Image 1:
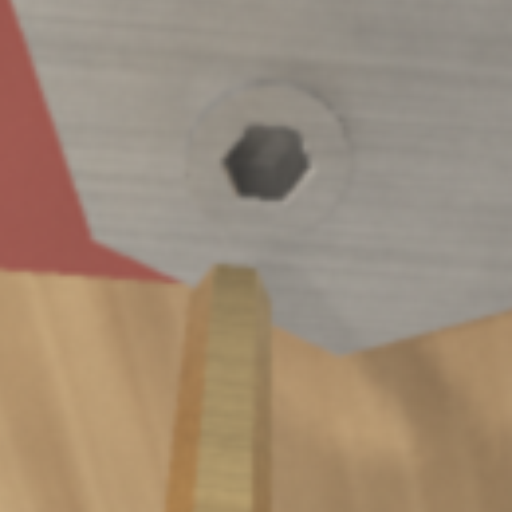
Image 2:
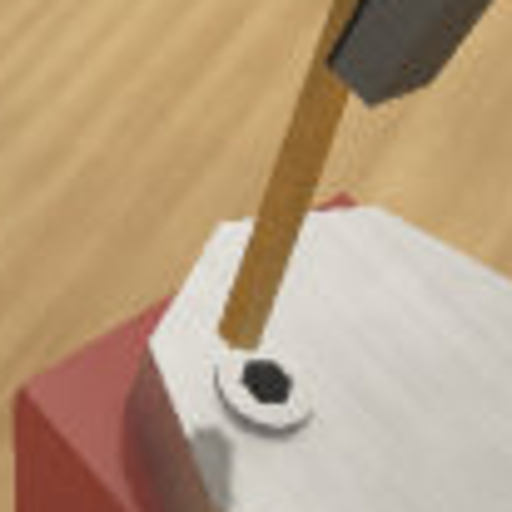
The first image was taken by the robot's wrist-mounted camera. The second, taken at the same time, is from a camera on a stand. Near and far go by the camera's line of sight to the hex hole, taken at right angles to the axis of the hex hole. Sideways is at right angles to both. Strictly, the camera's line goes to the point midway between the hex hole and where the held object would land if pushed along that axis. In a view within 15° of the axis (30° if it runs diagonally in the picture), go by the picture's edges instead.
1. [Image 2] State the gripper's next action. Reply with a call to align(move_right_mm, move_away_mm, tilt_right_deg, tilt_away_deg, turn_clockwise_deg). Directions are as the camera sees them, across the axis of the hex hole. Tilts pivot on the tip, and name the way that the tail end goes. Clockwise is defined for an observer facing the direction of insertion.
align(7.1, 6.3, 3, -7, 0)
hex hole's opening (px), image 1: (267, 165)
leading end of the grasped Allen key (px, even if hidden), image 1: (230, 297)
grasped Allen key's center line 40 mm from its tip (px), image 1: (220, 474)
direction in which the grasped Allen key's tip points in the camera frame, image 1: [0.11, -0.48, 0.87]
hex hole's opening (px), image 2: (267, 380)
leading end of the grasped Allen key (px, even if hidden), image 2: (238, 336)
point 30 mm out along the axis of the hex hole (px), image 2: (319, 262)
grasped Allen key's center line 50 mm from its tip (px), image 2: (324, 96)
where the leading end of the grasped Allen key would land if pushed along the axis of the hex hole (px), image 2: (215, 388)
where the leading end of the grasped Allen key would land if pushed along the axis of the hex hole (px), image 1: (222, 240)
